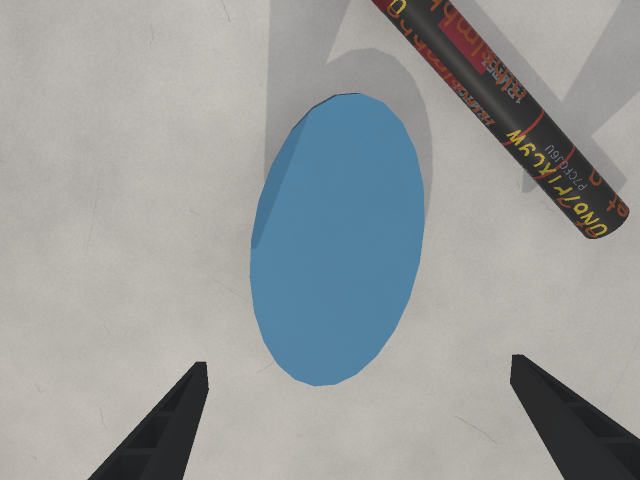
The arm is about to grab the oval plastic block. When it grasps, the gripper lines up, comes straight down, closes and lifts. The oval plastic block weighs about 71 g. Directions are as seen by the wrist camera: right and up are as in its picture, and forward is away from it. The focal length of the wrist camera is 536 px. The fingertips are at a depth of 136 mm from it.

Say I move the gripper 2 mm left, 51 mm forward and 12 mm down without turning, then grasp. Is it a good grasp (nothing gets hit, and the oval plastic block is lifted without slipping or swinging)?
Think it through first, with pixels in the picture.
Open fingertips: (233, 372) and (453, 367)
Their height above the table: 14 mm
Way in: clear.
The fingers overlap it by 6 mm from their tips.
They meet a corner or a slope.
That's too steep for friction to hold.
Answer: No
